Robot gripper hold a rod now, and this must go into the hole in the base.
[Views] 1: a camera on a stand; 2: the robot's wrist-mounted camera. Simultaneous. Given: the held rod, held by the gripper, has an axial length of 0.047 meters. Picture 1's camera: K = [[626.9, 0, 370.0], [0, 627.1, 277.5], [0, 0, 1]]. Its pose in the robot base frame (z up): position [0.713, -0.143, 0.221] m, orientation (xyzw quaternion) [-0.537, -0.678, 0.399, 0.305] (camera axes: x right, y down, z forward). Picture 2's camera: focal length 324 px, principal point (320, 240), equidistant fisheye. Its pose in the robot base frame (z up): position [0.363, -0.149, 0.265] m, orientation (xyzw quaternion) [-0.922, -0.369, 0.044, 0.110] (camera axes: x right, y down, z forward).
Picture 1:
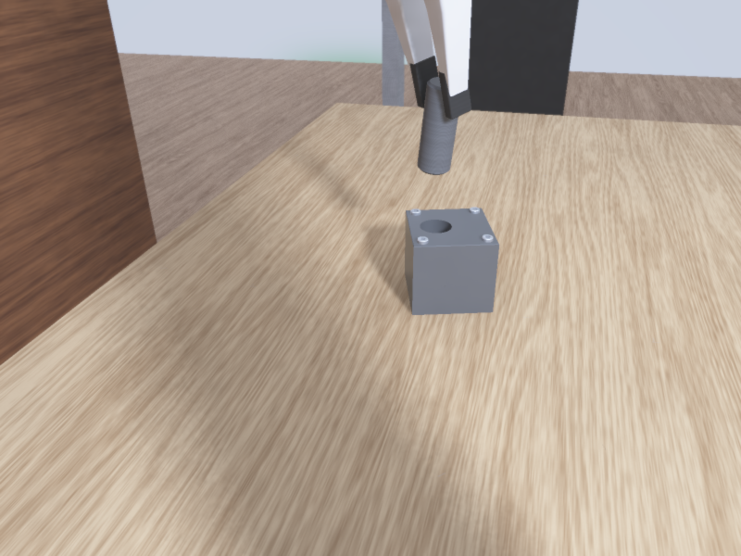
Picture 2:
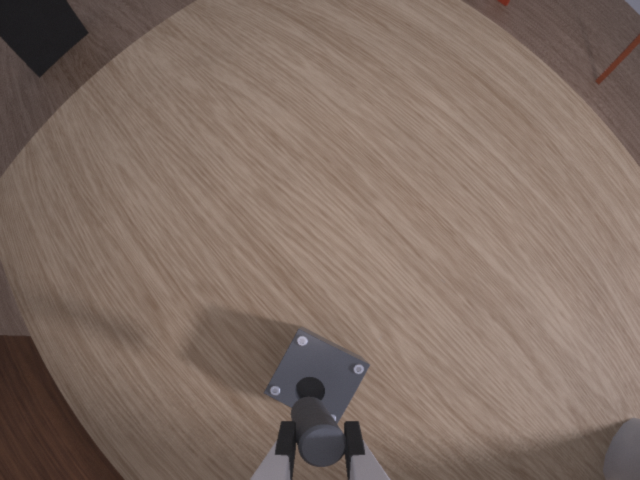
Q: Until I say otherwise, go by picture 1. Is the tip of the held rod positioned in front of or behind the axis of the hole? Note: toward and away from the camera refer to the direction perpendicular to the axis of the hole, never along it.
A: In front
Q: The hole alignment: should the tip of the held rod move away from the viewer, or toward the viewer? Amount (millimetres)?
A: Away, 2 mm
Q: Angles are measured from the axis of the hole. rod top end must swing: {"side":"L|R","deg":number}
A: {"side":"L","deg":5.3}
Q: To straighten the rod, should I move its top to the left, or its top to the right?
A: Top to the left
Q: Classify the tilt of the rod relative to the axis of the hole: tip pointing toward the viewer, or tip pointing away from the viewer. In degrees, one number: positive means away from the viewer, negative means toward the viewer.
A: 6.5
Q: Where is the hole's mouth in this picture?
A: (435, 226)
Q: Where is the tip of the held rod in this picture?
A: (433, 168)
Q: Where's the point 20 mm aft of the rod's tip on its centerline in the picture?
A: (438, 133)
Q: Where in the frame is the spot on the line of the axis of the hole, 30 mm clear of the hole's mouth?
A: (437, 176)
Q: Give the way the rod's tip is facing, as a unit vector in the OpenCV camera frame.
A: [-0.06, 0.80, 0.60]
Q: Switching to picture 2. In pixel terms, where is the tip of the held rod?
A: (308, 412)
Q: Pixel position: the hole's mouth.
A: (309, 391)
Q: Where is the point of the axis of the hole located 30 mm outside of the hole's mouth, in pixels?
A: (308, 403)
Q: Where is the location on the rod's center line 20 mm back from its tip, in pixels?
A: (313, 425)
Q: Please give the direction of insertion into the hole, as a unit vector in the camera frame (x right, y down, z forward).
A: [0.00, 0.24, 0.97]
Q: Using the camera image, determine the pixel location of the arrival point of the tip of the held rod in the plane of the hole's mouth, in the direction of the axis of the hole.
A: (310, 396)
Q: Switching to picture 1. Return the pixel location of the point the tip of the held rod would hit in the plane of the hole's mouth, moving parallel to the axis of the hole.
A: (431, 227)
